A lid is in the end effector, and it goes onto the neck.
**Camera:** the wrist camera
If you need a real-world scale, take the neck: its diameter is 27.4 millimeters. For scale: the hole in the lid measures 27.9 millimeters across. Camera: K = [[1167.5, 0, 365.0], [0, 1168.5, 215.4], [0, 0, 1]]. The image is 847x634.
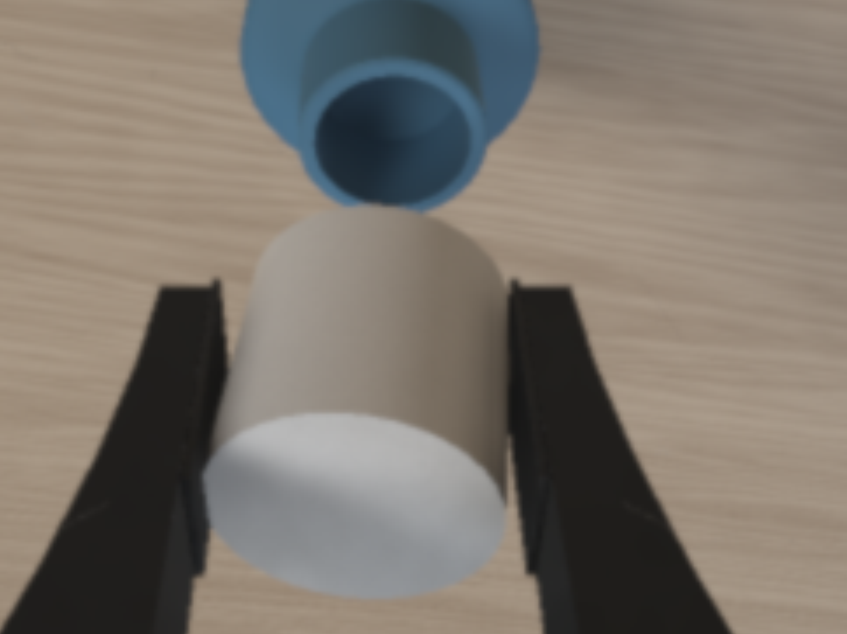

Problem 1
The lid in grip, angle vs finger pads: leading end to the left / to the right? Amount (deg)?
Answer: right, 6°

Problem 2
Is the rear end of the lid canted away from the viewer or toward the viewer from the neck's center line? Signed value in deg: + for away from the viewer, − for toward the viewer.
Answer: 3

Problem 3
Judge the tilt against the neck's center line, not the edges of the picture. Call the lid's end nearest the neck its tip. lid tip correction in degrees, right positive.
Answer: -6

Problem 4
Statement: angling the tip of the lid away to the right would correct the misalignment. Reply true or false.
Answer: false

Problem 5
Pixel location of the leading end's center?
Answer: (380, 302)

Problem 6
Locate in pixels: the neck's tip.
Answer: (392, 143)

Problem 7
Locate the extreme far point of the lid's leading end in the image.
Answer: (383, 388)

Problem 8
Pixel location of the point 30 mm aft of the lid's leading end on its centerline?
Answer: (351, 512)

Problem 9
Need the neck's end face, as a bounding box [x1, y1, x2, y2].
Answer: [301, 63, 484, 216]

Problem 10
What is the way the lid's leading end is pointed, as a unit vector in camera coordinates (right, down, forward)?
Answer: [0.10, -0.65, 0.76]

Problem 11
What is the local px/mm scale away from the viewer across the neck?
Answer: 5.8

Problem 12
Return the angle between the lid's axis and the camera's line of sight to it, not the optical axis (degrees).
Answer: 45°

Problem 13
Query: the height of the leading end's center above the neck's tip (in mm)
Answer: 34.0 mm

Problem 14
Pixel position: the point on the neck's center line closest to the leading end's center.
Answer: (397, 303)

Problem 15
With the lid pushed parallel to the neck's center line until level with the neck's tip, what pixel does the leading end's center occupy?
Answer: (377, 142)
